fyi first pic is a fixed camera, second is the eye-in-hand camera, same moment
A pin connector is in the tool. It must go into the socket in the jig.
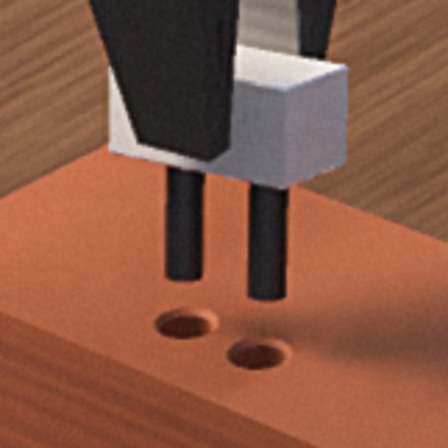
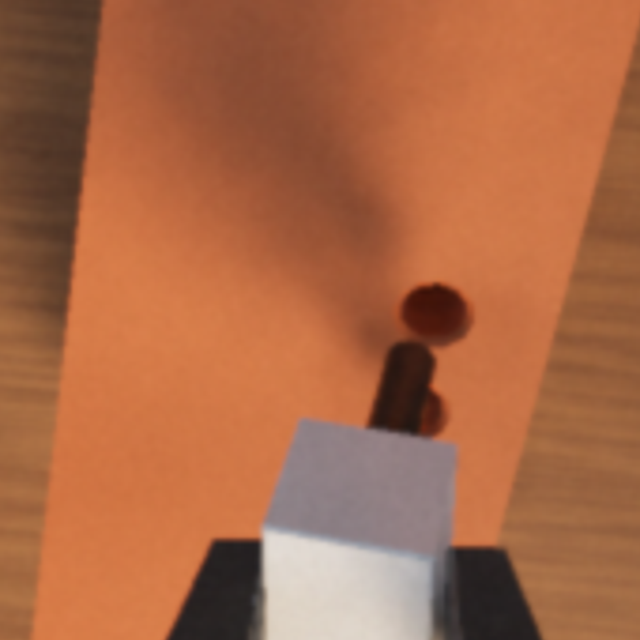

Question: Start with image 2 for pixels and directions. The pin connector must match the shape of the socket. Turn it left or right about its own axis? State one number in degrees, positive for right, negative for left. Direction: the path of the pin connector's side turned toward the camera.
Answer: +9
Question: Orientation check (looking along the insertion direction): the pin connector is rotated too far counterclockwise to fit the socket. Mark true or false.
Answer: True
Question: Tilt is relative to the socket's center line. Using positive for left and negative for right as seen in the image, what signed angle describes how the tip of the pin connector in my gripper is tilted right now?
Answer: -11°
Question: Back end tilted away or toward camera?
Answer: away
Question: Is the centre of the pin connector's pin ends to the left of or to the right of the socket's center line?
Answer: left
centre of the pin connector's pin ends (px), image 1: (224, 286)
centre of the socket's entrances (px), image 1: (222, 338)
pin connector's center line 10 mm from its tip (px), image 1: (226, 205)
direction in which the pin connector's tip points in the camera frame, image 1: [-0.02, 0.94, 0.35]
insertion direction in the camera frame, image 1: [0.05, 0.85, 0.52]
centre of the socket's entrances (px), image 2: (422, 364)
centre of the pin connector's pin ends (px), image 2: (409, 410)
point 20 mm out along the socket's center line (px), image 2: (427, 516)
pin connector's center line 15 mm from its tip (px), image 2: (377, 532)
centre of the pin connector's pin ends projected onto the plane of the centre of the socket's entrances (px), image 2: (408, 365)
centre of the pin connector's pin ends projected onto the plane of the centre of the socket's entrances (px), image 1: (227, 333)
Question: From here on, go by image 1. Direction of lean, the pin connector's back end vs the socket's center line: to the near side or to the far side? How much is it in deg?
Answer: 11 degrees to the far side
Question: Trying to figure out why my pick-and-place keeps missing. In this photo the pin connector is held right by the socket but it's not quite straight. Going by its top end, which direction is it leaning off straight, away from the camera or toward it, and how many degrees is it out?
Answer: Away from the camera, 11°
